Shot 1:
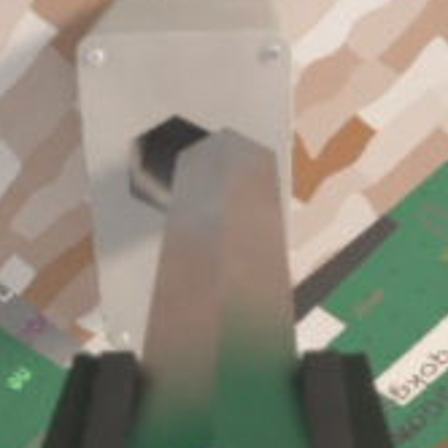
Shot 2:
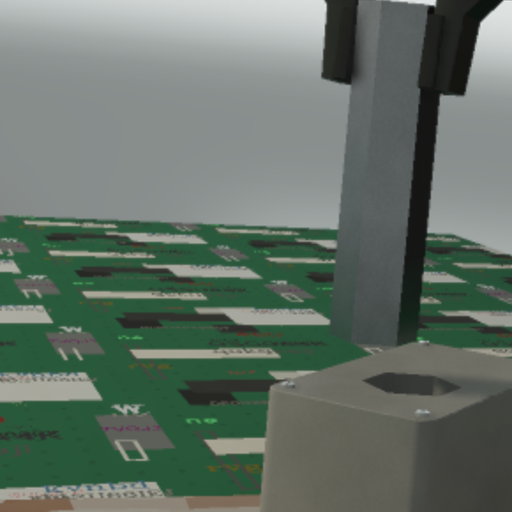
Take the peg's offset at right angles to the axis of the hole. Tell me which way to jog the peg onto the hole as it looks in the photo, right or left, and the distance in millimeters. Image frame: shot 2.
Right, 13.7 millimeters
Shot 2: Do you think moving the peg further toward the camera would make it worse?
No
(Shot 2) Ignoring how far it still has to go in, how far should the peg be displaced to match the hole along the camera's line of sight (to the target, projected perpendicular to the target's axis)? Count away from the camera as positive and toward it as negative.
-3.1 mm
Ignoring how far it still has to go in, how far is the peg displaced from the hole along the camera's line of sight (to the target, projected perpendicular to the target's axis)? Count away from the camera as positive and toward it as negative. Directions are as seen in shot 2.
+3.1 mm
